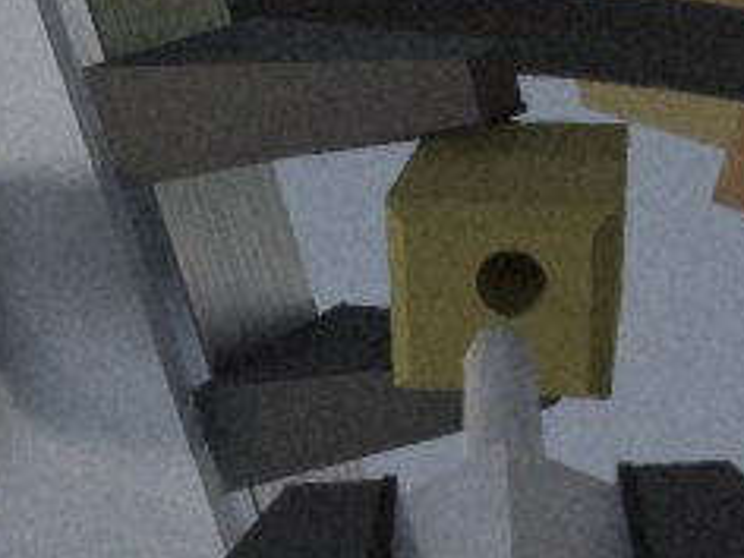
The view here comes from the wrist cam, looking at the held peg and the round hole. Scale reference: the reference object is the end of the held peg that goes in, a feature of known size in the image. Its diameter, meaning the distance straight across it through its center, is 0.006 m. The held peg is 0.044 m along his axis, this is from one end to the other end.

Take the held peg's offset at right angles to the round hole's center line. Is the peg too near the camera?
No
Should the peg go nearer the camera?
Yes
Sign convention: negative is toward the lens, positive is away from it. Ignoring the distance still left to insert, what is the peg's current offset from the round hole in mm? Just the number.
1.7
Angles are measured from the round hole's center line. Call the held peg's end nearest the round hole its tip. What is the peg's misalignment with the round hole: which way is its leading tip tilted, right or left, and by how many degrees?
Left, 9 degrees
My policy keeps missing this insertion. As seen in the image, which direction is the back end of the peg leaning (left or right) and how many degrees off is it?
Right, 9 degrees
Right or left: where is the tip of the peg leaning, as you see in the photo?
left
